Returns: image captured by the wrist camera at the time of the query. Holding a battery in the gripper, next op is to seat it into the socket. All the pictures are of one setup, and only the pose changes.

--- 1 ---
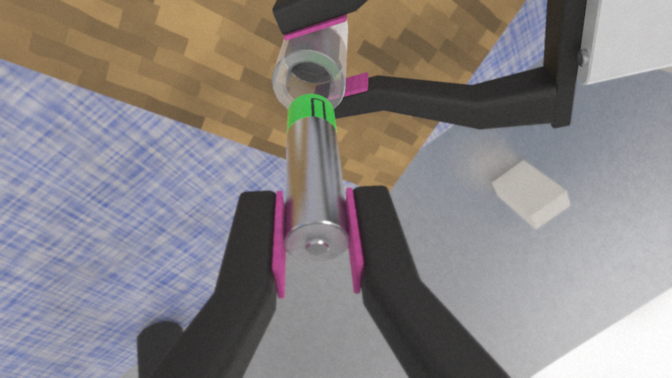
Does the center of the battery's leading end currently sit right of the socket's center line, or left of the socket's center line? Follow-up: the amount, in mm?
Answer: right, 2.2 mm
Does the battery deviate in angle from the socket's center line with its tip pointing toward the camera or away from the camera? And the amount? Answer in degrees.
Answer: away, 2°

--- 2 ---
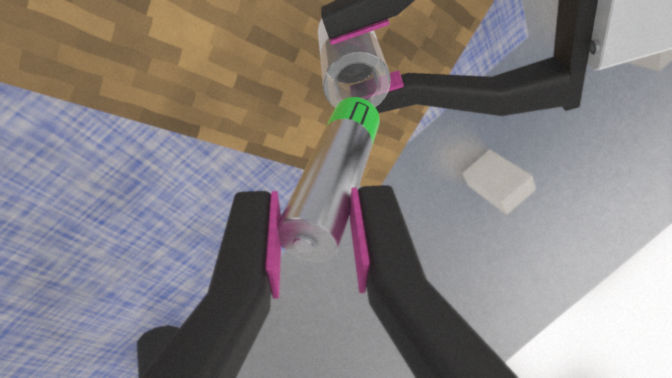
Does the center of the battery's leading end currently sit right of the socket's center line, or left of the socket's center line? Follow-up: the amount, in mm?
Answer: left, 2.3 mm
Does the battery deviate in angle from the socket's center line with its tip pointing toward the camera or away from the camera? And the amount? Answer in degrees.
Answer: away, 5°

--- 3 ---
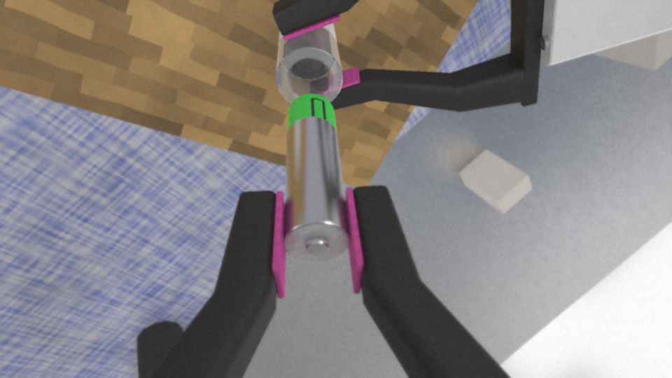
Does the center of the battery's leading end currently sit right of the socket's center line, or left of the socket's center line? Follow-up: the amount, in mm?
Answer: 0.0 mm
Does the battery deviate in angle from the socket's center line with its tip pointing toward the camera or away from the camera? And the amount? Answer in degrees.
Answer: 0°

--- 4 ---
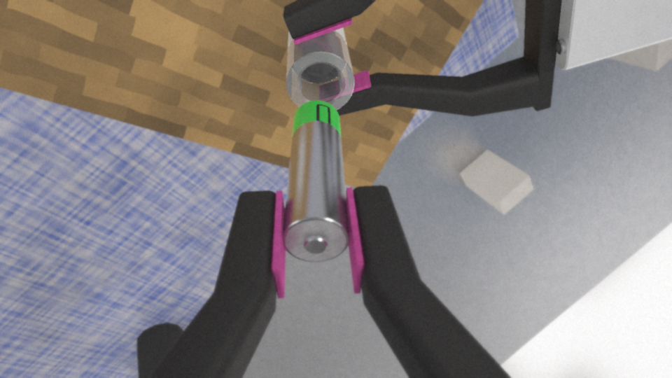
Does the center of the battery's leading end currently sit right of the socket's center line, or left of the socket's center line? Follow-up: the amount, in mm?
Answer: left, 2.1 mm
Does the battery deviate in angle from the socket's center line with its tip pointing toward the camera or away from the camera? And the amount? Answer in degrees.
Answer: away, 4°
